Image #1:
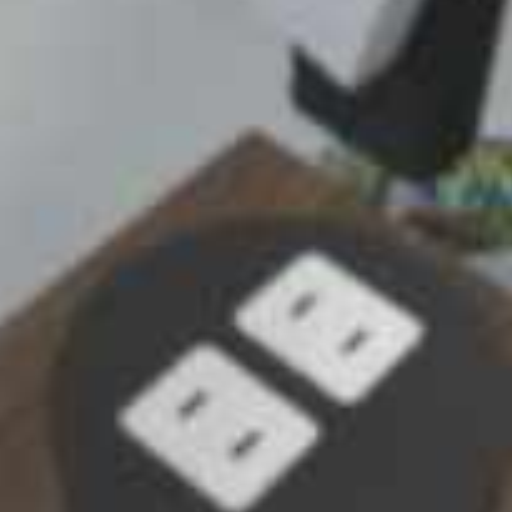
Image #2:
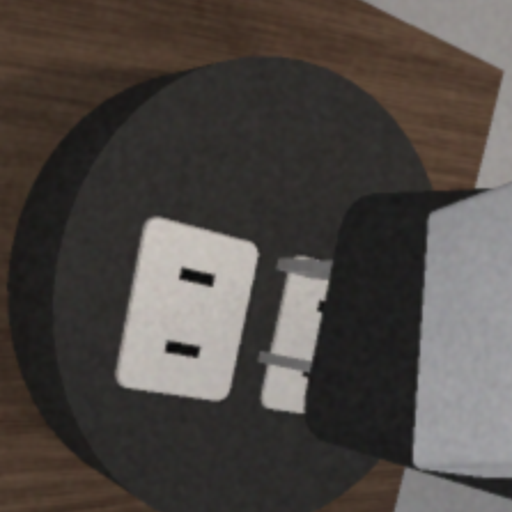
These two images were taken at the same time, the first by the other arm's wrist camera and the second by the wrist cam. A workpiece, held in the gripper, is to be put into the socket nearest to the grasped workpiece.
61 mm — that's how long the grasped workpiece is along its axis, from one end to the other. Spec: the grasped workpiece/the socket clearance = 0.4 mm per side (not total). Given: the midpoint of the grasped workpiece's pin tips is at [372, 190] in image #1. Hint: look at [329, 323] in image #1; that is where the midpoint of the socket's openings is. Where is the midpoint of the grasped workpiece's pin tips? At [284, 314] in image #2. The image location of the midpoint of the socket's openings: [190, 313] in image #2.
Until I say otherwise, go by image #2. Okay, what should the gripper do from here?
Swing the workpiece's tail end 2° down in the image and 2° toward the camera, pivoting on its tip. Shift the workpiece 3 mm down in the image and 5 mm away from the camera. Then slide it straight in.
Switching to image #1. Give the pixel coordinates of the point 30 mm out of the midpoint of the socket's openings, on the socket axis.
[339, 217]
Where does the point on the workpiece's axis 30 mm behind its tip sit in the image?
[390, 63]
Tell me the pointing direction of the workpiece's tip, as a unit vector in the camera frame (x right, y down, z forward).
[-0.03, 0.59, 0.81]
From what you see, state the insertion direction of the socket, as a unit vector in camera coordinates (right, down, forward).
[-0.03, 0.63, 0.78]
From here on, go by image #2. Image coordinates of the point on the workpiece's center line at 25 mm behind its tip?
[415, 331]
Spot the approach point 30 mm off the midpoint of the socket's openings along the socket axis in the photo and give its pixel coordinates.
[288, 336]
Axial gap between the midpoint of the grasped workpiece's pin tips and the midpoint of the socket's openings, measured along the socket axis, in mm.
35 mm
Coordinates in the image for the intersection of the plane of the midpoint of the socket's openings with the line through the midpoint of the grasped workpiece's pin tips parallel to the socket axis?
[168, 291]
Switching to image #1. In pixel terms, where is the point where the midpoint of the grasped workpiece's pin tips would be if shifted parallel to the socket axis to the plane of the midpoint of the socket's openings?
[357, 316]
